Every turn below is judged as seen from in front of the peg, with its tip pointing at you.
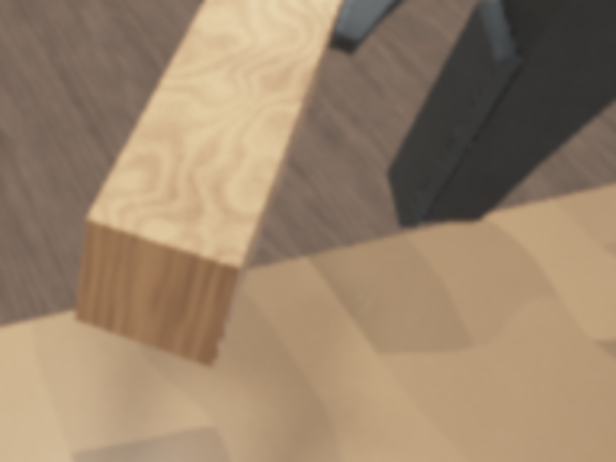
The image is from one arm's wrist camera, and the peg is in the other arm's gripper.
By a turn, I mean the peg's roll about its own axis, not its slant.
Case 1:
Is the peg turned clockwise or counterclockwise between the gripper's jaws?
Counterclockwise
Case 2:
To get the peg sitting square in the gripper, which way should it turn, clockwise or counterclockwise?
Clockwise
